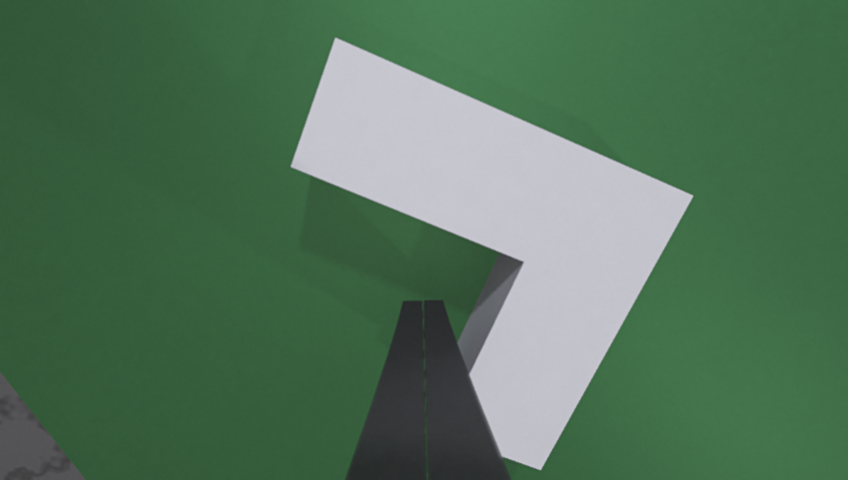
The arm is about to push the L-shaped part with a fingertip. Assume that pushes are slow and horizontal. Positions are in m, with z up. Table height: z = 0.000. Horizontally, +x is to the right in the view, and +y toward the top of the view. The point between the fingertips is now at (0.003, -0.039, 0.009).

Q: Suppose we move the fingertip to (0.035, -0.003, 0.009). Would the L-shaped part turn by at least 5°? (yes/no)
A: no
